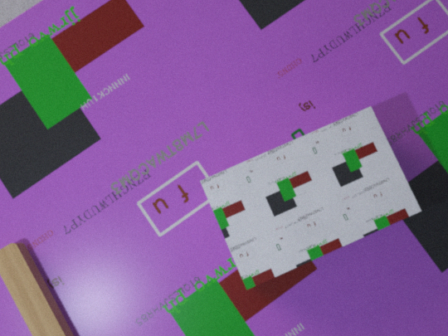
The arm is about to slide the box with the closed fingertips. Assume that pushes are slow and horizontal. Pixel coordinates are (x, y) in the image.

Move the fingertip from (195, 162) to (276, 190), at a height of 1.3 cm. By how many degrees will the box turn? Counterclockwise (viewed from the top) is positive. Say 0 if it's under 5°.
21
